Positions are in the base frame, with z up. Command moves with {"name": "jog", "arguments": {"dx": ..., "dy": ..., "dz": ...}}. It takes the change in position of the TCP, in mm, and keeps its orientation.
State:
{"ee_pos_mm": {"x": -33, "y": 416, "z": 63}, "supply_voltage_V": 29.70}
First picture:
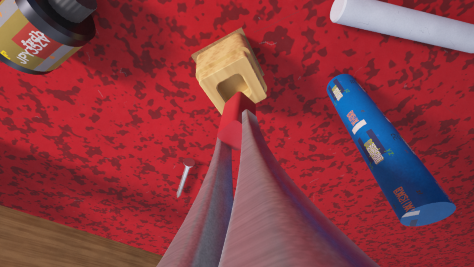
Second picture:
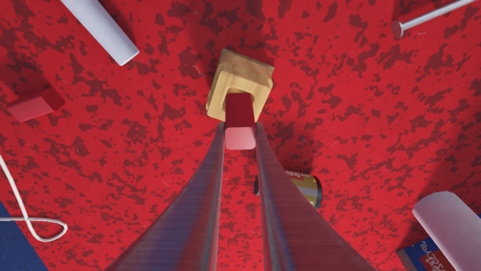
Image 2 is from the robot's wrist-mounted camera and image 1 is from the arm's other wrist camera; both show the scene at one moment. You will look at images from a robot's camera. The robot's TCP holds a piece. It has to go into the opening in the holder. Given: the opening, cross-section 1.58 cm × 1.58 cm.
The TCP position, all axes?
{"x": -33, "y": 416, "z": 63}
